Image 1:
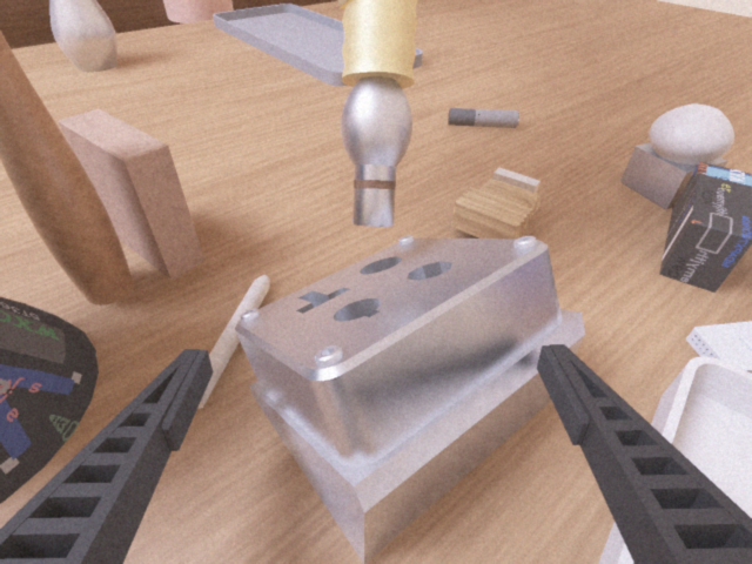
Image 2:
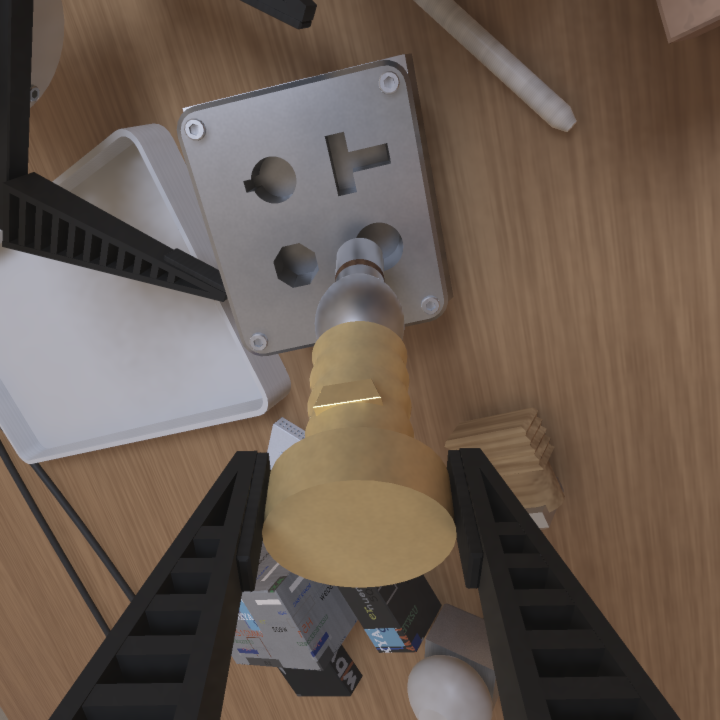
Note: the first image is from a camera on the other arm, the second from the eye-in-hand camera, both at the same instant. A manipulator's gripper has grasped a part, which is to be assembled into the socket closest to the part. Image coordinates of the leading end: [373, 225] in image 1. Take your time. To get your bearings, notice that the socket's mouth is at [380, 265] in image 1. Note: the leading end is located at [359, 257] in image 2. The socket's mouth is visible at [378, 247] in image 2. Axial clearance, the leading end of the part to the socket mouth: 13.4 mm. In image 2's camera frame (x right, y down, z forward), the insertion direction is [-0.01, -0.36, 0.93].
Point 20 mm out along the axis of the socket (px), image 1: [360, 202]
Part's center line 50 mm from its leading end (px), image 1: [379, 36]
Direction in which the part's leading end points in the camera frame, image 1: [-0.03, 0.98, 0.19]
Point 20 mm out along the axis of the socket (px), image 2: [381, 263]
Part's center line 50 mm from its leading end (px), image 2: [359, 397]
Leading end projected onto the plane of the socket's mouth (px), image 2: [359, 247]
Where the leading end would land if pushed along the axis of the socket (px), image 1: [386, 267]
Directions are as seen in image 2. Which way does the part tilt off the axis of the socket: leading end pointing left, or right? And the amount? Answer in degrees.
0°
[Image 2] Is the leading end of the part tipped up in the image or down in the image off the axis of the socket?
Up
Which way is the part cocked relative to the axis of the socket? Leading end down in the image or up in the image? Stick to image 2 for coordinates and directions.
Up
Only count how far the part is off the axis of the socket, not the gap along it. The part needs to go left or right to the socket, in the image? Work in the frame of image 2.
Right
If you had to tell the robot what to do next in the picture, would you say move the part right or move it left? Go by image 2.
I'd say move it right.
